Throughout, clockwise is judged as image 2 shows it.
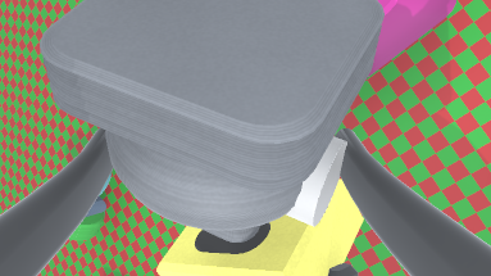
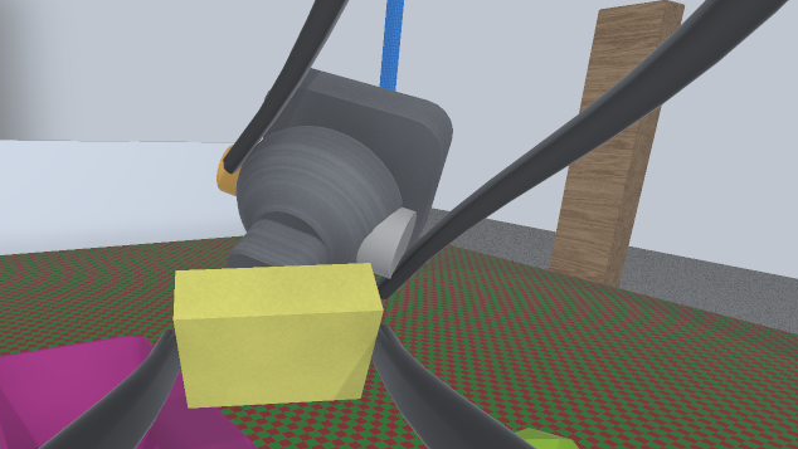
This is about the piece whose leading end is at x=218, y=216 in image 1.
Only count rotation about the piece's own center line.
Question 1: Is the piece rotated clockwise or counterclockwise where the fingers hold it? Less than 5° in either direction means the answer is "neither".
Counterclockwise
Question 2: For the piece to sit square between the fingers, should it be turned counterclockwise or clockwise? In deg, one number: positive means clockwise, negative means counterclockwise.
28
